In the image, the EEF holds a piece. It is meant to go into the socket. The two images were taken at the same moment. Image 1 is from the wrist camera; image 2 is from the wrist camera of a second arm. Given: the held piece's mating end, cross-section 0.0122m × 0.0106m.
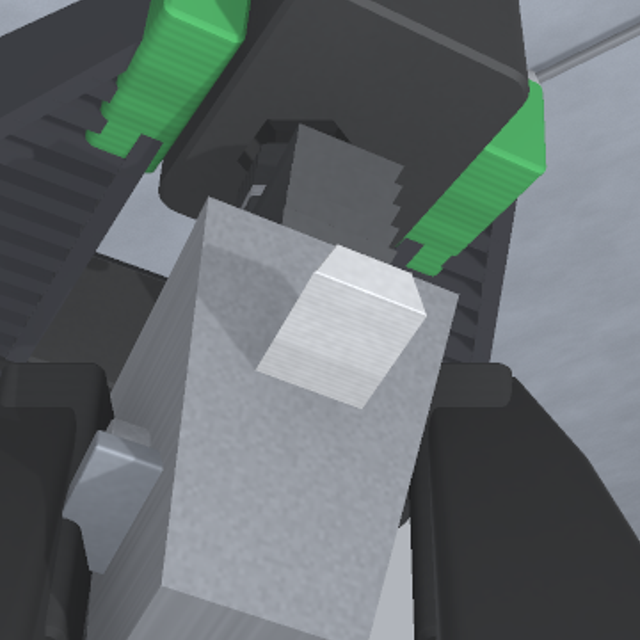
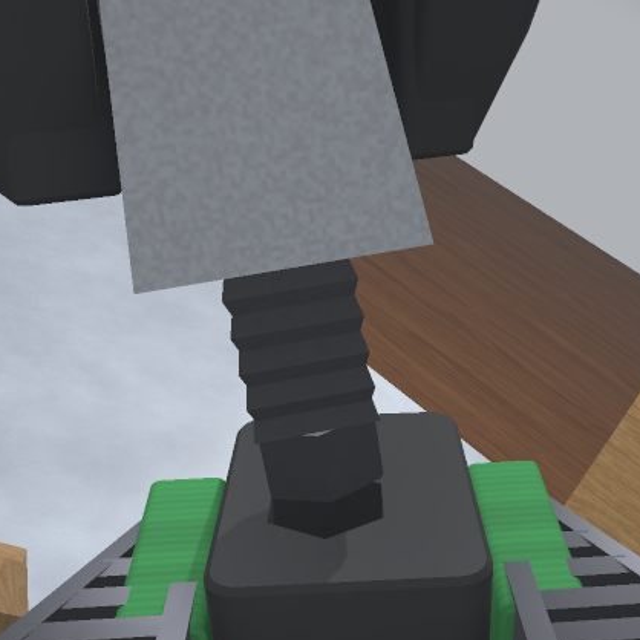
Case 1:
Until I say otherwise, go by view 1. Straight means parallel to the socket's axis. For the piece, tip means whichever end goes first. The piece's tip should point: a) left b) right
a
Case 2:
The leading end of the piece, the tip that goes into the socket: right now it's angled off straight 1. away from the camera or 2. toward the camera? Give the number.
1
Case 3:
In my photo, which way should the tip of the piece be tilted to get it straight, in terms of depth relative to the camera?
Toward the camera
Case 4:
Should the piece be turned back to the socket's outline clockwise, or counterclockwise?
clockwise
